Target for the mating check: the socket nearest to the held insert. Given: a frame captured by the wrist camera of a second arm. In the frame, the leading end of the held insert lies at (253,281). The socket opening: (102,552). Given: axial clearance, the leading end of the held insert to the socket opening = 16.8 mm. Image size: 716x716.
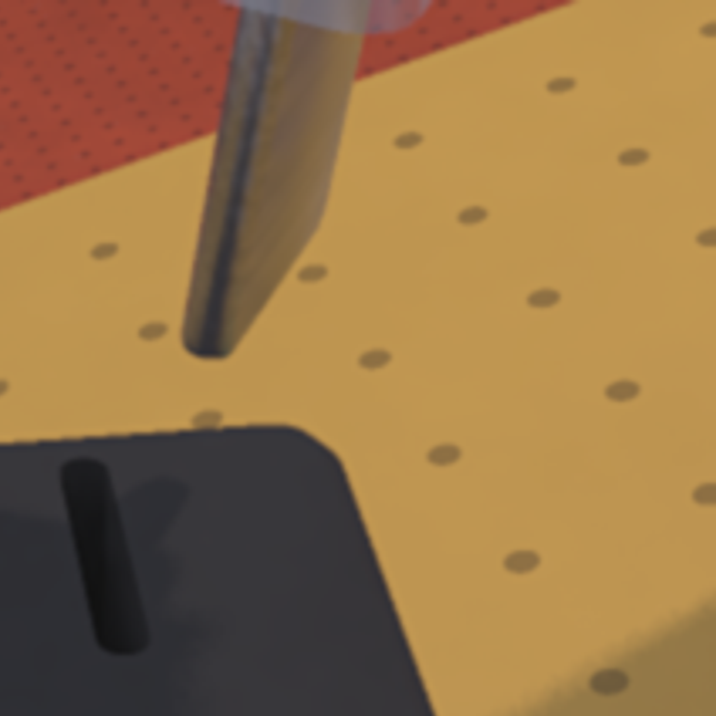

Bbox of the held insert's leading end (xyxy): [175, 207, 324, 363]
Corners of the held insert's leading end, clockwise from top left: (278,207), (324,220), (225,363), (175,348)
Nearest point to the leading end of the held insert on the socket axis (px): (112,328)
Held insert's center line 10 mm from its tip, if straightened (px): (265,132)
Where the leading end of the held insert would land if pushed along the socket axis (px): (233,504)
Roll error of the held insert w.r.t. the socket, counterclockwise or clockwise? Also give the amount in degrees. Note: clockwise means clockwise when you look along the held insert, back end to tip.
29.4° clockwise
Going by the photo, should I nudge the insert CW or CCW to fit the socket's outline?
Nudge it 29.4° CCW.
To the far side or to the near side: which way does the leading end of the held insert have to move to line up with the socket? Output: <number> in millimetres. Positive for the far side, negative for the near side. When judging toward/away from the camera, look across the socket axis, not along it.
-5.8
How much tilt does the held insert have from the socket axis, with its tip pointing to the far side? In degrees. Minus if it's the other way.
-1.1
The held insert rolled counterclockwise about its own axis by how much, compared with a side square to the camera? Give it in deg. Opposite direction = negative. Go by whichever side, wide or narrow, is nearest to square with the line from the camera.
-12.8
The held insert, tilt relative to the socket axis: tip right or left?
Left
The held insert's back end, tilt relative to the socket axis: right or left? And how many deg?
5.7° right
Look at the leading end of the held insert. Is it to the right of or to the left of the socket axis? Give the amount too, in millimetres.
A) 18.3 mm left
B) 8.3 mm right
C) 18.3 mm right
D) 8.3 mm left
B
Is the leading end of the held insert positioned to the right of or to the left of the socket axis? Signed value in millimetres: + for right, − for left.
8.3
